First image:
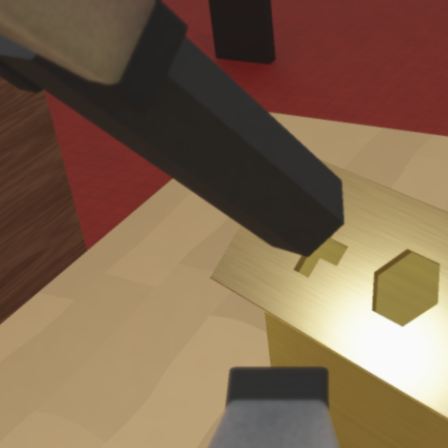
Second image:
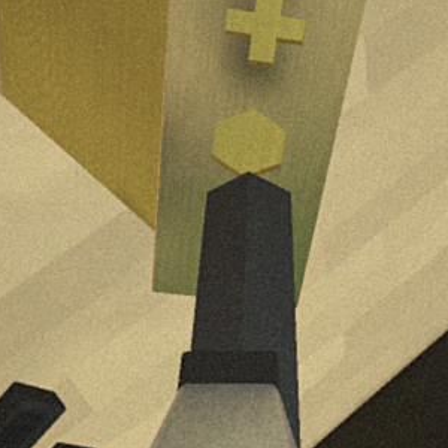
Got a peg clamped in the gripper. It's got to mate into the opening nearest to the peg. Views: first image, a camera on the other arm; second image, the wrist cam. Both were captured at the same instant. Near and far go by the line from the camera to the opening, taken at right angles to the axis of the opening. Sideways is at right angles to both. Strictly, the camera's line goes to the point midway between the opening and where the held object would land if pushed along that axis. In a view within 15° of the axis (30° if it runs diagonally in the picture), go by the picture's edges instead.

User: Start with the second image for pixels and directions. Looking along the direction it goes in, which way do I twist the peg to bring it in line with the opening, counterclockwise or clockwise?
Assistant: Twist it 8.3° clockwise.
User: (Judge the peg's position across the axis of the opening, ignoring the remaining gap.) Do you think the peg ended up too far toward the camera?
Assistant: Yes
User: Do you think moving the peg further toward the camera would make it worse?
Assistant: Yes
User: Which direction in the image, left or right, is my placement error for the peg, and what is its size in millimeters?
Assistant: Right, 0.7 mm
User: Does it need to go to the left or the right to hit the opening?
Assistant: left
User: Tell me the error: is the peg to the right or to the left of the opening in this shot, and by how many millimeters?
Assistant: To the right, 0.7 millimeters
